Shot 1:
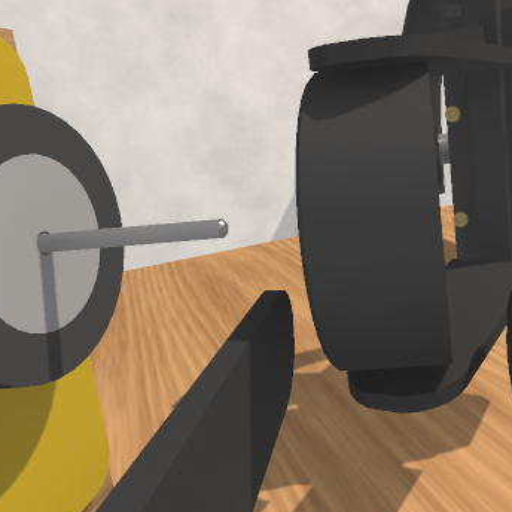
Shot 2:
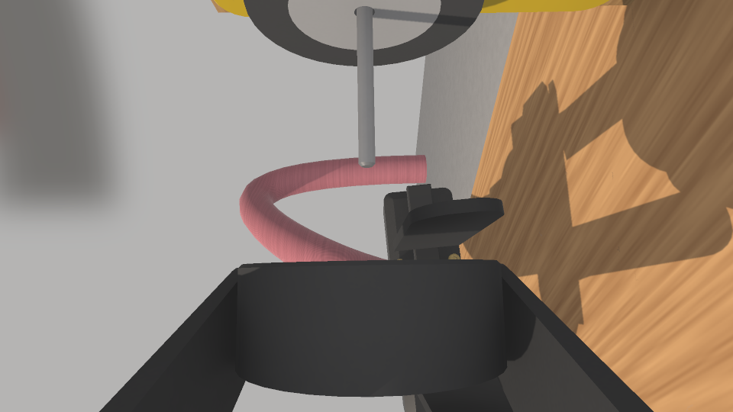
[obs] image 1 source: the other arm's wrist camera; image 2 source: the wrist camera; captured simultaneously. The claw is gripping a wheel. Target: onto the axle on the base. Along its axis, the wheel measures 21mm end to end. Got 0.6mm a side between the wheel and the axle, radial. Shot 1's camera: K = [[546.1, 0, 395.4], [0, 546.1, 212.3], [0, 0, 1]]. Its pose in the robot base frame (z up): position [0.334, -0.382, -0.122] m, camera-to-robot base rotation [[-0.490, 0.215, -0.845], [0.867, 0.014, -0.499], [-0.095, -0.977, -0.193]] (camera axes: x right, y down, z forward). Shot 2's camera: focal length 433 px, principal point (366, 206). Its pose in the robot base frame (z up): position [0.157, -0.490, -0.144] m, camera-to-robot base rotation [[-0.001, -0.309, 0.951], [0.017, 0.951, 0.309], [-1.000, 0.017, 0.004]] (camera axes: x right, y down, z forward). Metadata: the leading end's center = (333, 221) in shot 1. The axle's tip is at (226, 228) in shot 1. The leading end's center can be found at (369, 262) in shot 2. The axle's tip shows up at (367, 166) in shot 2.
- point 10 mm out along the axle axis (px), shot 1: (273, 224)
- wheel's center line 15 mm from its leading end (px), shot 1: (407, 214)
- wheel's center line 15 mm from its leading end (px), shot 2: (370, 330)
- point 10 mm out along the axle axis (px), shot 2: (367, 208)
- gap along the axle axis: 22 mm
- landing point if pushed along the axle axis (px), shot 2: (367, 167)
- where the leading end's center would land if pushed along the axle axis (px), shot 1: (224, 230)
